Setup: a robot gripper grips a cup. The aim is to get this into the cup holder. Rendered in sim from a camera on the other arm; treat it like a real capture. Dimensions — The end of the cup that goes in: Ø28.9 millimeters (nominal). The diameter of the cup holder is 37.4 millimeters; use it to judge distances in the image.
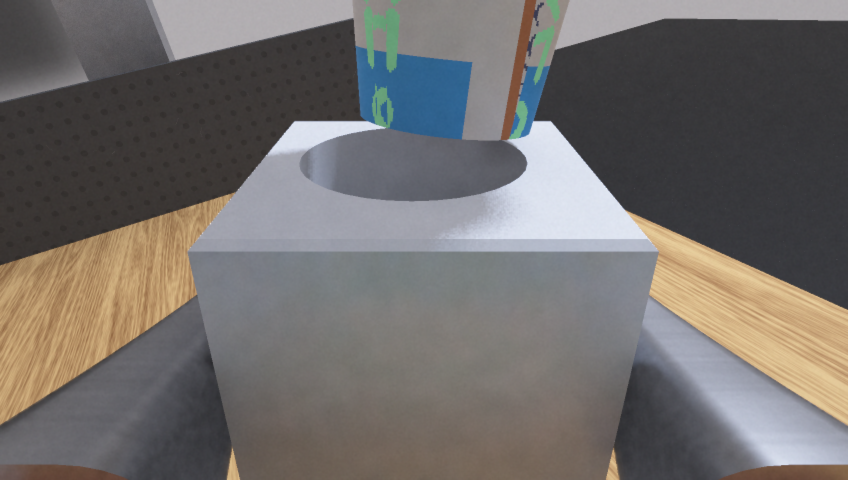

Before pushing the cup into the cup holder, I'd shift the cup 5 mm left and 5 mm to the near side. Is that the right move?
No. Swing the cup's rear end 5 degrees left and 5 degrees to the near side, pivoting on its leading end. Then make that move, and guide it straight in.

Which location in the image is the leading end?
(445, 121)

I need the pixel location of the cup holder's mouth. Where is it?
(413, 157)

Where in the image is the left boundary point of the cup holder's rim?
(302, 156)

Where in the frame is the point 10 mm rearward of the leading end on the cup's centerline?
(451, 60)

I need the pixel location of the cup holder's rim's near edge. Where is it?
(409, 201)

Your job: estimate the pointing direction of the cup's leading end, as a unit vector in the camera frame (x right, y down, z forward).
[-0.09, 0.92, 0.38]

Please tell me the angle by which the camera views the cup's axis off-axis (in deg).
81

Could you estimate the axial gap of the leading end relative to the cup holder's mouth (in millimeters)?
5

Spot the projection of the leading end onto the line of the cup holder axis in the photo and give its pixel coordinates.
(413, 129)

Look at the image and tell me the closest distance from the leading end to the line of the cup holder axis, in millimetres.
7
